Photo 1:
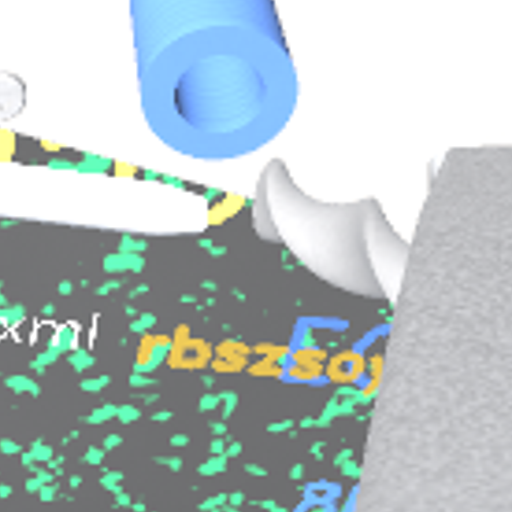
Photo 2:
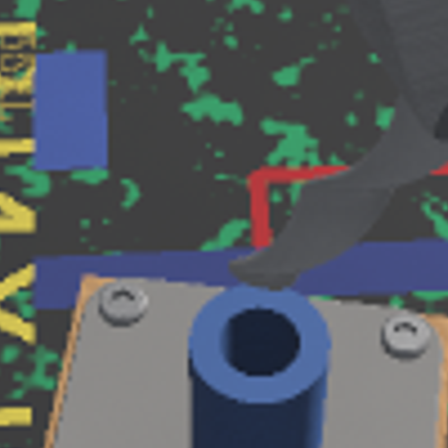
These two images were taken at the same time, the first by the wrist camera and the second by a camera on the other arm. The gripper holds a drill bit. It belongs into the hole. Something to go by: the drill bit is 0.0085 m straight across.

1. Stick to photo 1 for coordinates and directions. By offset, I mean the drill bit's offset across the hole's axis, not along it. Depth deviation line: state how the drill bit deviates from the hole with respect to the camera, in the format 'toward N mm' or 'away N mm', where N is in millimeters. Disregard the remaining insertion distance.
away 1.6 mm
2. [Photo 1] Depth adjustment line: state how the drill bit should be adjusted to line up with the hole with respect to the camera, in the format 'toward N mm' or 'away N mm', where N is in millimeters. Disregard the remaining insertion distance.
toward 1.6 mm
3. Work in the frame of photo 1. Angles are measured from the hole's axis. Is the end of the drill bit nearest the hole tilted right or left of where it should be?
left
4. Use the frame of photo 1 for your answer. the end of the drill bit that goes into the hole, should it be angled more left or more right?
right
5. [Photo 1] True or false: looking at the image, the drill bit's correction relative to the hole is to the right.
False
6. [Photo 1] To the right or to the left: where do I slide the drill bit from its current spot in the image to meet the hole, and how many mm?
To the left, 2.8 mm
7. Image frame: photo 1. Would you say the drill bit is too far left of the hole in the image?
No
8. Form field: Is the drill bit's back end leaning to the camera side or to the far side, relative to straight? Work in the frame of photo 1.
The back end leans 19.4° to the camera side.
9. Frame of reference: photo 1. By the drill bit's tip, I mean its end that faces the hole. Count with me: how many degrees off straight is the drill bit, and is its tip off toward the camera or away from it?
19.4 degrees, away from the camera.
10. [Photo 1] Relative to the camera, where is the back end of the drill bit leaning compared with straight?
Toward the camera
